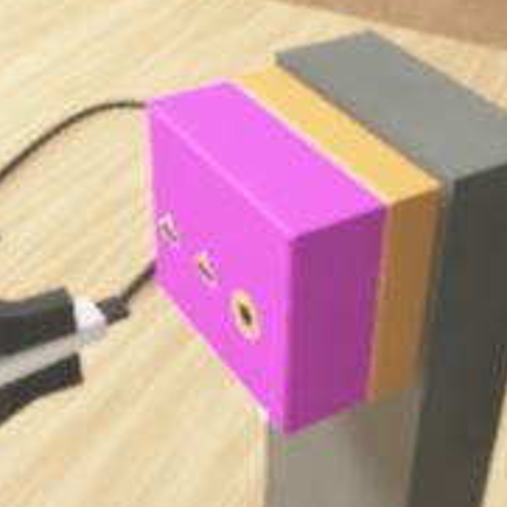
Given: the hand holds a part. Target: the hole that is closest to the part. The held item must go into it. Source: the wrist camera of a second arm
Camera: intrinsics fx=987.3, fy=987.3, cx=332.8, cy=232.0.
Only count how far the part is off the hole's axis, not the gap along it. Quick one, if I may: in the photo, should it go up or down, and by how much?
Up, 1.2 mm
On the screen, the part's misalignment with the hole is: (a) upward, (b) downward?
(b) downward
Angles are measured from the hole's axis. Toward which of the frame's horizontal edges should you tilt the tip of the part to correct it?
Toward the bottom edge
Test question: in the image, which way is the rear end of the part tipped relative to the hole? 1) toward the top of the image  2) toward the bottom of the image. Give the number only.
2
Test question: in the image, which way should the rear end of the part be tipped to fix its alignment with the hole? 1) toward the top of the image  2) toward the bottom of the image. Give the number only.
1
